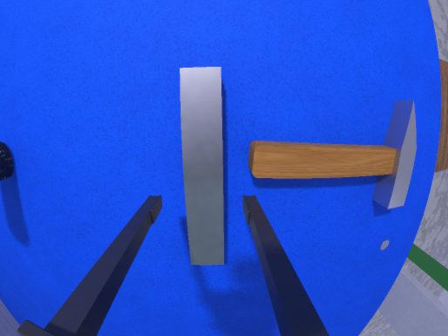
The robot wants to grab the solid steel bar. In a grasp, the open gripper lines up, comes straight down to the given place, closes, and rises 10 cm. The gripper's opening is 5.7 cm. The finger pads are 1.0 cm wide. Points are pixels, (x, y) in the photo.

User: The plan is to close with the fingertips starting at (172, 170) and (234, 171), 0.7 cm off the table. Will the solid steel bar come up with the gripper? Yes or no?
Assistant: Yes
